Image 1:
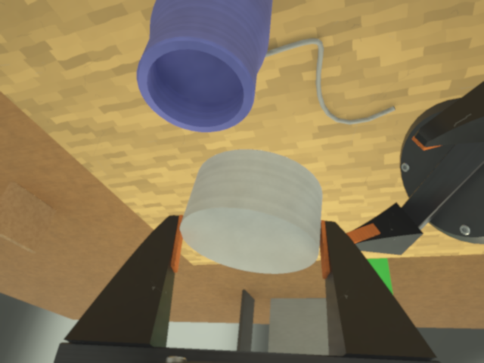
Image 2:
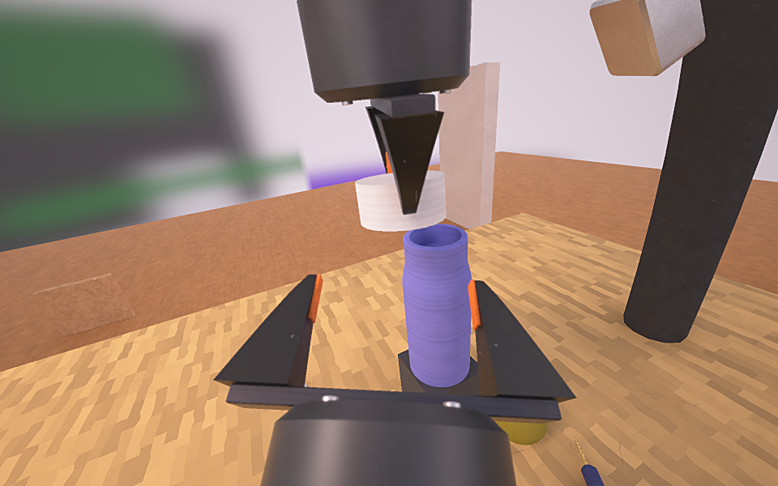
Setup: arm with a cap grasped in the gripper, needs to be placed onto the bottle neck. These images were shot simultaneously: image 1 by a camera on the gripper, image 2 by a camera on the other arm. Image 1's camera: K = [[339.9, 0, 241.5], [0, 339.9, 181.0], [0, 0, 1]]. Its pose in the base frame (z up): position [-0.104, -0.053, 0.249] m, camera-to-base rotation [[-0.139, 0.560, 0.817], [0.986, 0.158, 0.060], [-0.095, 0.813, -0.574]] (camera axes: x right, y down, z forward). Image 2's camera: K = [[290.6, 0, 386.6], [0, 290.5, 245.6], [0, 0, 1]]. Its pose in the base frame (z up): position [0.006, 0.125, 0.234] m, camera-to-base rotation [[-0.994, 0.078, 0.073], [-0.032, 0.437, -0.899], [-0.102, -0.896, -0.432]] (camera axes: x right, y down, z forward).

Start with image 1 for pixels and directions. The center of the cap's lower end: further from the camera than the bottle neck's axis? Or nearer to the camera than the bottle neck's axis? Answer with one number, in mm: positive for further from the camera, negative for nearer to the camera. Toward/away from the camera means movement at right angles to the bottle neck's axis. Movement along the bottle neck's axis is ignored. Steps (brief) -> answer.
Image 1: leading end at [258, 190], bottle neck at [195, 92]
Image 2: leading end at [403, 218], bottle neck at [434, 235]
Let g be the gap along the axis, d the offset away from image 1's camera, and s the offset to the right in image 1
s ≈ 30.4 mm
In image 1 it looks 29.5 mm out along the axis: 0.67 g + 0.73 d - 0.12 s = 29.5
In image 2 it looks 10.7 mm out along the axis: 0.91 g - 0.04 d - 0.41 s = 10.7
Solving: g = 26.4 mm, d = 21.2 mm
So: 21.2
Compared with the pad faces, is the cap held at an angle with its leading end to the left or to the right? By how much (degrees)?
8° right
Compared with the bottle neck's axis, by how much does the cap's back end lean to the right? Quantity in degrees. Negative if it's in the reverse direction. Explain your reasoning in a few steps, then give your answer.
Leading end at [258, 190]
20 mm back along its center line: [249, 235]
If it were straight, that would be at [254, 236]
The difference has a component of 5.1 px to the left
At about 2.72 px/mm, that's 5.1 / 2.72 = 1.9 mm
Its back end leans asin(1.9 / 20) = 5° that way, so its leading end points to the right
So: -5
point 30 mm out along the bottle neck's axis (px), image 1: [180, 151]
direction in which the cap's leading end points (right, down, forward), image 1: [0.19, -0.80, 0.57]
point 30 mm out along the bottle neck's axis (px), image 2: [433, 194]
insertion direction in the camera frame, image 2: [0.10, 0.90, 0.43]
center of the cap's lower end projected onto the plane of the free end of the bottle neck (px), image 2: [406, 257]
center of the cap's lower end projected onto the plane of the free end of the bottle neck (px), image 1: [262, 141]
